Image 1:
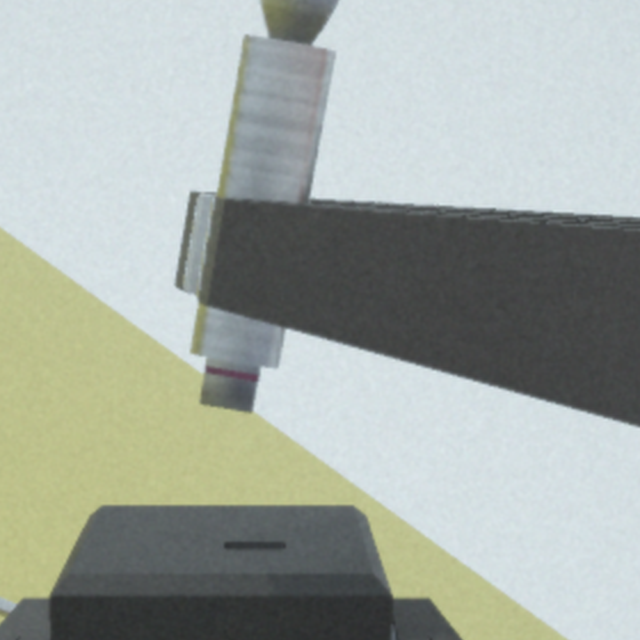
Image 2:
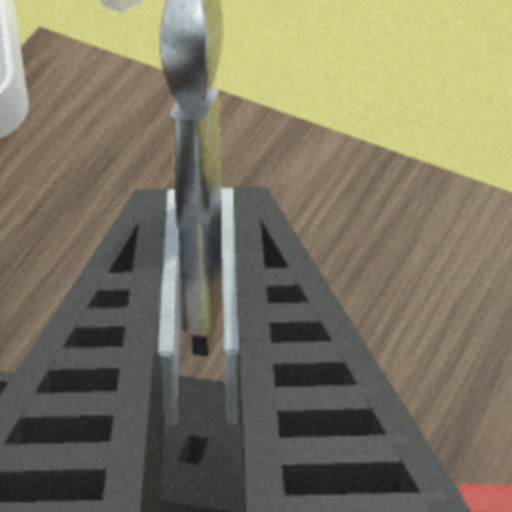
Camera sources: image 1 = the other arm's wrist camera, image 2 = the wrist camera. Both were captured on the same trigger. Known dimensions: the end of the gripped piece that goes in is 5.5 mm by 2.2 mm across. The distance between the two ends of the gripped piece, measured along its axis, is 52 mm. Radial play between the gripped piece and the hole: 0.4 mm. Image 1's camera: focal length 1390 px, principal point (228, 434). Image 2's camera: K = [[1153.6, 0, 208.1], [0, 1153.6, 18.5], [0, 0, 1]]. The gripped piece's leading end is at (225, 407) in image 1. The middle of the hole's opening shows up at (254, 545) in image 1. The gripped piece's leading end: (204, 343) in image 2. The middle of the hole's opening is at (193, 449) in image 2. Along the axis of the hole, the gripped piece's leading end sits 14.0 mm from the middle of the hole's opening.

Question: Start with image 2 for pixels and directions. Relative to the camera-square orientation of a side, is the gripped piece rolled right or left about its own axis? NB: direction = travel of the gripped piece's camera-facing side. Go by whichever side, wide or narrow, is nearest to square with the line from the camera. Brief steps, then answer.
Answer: Across its tip, its midline runs from (196, 342) to (212, 344)
Square to the camera, that would run from (196, 343) to (213, 342)
So it's rolled about 14° left
=> left
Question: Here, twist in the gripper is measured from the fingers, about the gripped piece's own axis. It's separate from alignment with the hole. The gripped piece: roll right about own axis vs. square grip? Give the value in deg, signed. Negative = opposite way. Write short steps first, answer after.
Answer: Across its tip, its midline runs from (196, 342) to (212, 344)
Square in the fingers, that would run from (196, 343) to (213, 342)
So it's rolled about 13° left
=> -13
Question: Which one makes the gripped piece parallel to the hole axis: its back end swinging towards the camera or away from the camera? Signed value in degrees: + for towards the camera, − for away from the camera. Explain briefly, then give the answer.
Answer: If it were straight, the gripped piece would be seen about 61° from end-on
It's seen about 51° from end-on
Its back end leans 61 - 51 = 10° towards the camera, so its tip points away from the camera
=> -10
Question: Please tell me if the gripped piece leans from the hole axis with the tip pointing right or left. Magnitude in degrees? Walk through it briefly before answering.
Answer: Tip at (204, 343)
30 mm back along its center line: (196, 142)
If it were straight, that would be at (206, 124)
The difference has a component of 10.3 px left
At about 8.13 px/mm, that's 10.3 / 8.13 = 1.3 mm
Its back end leans asin(1.3 / 30) = 2° that way, so its tip points right
=> 2 deg right
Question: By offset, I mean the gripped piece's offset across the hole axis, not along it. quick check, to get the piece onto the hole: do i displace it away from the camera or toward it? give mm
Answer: toward the camera, 2.6 mm
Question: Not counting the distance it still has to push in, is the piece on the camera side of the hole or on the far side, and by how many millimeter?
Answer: On the far side, 2.6 mm.
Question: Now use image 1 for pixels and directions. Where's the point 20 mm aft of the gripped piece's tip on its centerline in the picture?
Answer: (261, 206)
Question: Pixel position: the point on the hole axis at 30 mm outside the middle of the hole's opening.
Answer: (253, 245)
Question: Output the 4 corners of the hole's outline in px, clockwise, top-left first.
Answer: (223, 541), (285, 541), (285, 549), (223, 549)
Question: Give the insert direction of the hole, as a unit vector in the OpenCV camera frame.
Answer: [0.01, 0.98, 0.18]
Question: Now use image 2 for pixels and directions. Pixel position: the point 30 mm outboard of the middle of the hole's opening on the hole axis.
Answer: (195, 237)
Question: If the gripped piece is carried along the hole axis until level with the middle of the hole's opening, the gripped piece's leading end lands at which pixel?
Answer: (203, 438)
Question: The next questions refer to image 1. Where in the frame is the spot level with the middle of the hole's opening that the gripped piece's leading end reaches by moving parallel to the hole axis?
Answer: (226, 543)
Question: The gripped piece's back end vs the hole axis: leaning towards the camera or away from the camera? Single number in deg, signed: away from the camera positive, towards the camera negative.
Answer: 0
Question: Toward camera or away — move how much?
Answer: 0.7 mm toward the camera.
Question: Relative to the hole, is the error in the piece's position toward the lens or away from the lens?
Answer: Away from the lens
